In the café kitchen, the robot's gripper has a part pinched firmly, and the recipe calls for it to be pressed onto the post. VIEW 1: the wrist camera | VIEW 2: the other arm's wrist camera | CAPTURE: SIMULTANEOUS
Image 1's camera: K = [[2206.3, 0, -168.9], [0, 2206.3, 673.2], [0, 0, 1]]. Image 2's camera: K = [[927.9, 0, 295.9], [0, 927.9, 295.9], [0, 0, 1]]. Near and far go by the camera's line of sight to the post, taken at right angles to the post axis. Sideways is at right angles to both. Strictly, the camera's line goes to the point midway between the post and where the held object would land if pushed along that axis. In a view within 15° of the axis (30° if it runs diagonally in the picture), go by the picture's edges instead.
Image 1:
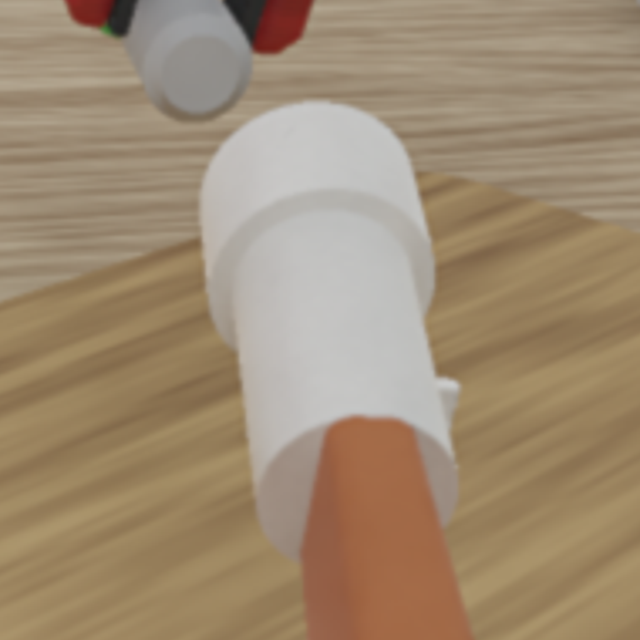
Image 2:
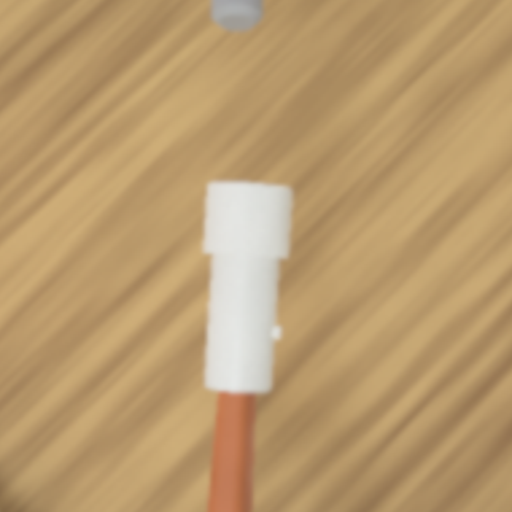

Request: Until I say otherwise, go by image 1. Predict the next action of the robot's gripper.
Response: Tilt the part's back end 10° right and 6° closer to the camera, pivoting on its leading end. Move the part 2 mm left and 1 mm closer to the camera. Then push it straight on.
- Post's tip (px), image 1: (200, 74)
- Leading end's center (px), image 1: (305, 196)
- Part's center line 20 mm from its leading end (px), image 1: (334, 364)
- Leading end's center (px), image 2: (250, 186)
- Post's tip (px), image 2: (236, 23)
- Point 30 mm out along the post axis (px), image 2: (235, 194)
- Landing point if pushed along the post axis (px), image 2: (250, 22)
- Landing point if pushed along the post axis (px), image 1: (230, 74)

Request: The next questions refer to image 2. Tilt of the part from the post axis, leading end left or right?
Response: Right

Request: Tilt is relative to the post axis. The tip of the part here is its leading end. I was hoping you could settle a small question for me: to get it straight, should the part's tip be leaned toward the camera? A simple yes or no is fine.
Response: No

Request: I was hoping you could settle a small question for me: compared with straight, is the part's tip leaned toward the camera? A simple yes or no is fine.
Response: Yes
